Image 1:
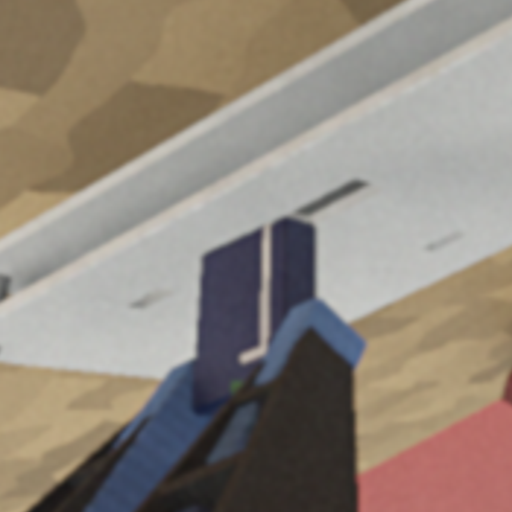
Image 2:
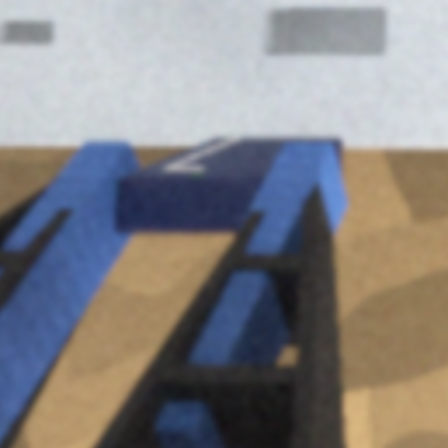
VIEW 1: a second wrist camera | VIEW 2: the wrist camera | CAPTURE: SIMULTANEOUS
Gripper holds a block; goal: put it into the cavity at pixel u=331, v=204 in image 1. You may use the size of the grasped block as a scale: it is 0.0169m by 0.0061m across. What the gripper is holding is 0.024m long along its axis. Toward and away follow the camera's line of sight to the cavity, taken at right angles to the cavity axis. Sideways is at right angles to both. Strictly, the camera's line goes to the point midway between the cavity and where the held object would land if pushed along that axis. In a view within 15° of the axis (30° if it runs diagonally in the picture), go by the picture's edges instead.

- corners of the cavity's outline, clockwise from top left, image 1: (276, 220), (355, 177), (386, 189), (308, 229)
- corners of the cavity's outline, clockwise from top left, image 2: (264, 7), (387, 7), (386, 56), (262, 56)
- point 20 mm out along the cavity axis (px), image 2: (258, 48)
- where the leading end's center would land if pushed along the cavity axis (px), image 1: (259, 175)
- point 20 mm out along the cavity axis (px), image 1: (336, 317)
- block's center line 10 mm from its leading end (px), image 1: (257, 301)
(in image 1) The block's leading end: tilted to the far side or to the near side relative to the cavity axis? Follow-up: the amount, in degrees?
2° to the near side
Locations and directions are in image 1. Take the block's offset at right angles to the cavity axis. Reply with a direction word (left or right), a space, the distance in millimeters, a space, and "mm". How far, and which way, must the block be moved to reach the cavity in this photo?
right 10.4 mm
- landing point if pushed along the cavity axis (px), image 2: (312, 143)
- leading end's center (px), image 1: (259, 236)
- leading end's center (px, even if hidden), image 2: (279, 159)
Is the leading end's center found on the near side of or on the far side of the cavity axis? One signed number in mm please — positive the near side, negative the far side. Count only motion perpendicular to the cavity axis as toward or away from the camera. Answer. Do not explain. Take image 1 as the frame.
11.5
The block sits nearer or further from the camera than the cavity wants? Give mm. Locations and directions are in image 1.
Nearer, 11.5 mm.
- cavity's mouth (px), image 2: (325, 31)
